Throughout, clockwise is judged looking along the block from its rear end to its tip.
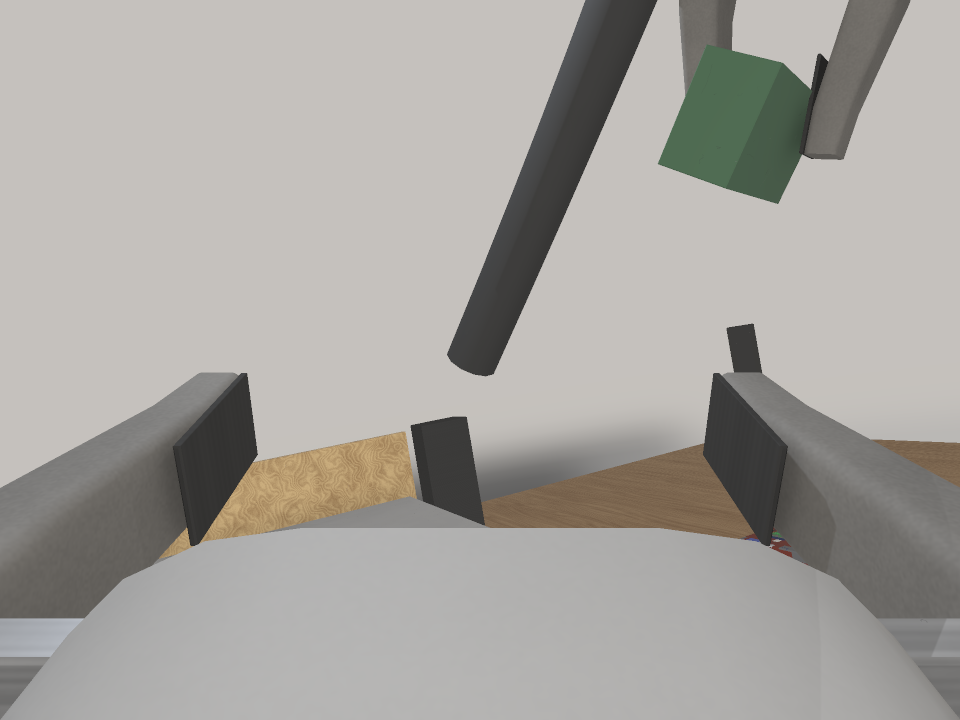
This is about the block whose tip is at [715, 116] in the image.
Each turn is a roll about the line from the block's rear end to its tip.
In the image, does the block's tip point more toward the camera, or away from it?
toward

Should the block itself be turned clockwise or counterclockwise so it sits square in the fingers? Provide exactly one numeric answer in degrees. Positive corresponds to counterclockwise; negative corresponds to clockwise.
-16
